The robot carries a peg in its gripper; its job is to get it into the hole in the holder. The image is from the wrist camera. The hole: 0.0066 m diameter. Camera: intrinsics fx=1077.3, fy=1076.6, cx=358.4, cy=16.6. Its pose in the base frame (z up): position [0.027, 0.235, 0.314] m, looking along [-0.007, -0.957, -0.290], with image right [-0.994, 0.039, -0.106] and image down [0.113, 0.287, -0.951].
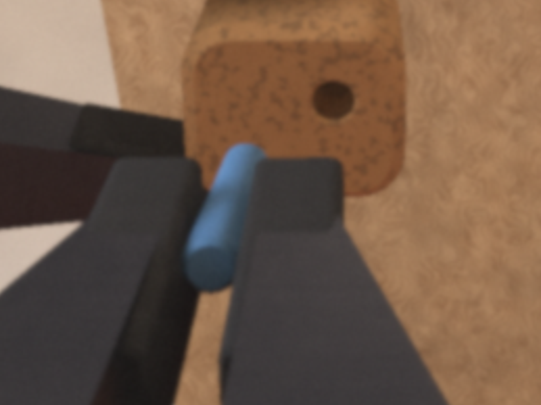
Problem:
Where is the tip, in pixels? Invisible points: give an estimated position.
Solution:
(246, 164)

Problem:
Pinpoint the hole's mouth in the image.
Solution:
(333, 101)

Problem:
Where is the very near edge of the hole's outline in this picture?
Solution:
(336, 82)

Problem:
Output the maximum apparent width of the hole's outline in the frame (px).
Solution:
43 px

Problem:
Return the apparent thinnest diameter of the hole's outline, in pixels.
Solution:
39 px

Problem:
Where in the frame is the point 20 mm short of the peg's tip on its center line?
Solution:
(229, 212)

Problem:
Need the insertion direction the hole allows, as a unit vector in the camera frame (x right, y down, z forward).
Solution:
[0.00, -0.33, 0.95]

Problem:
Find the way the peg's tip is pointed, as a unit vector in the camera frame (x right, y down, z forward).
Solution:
[0.00, -0.14, 0.99]

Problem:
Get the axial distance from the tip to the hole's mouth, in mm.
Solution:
21.2 mm

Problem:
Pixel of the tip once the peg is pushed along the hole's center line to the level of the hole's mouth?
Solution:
(260, 100)

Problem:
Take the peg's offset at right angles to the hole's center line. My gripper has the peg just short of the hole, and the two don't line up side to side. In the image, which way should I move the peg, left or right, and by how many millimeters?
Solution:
Right, 11.0 mm

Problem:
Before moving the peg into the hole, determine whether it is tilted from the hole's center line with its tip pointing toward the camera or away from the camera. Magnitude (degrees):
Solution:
away, 10.7°

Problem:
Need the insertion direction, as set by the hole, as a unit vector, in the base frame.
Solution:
[-0.04, -1.00, 0.04]

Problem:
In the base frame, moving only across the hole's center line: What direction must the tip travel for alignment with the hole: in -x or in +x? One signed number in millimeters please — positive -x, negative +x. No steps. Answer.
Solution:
11.0

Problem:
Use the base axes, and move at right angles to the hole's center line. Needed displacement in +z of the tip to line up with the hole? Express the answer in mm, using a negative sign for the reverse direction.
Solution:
-1.4
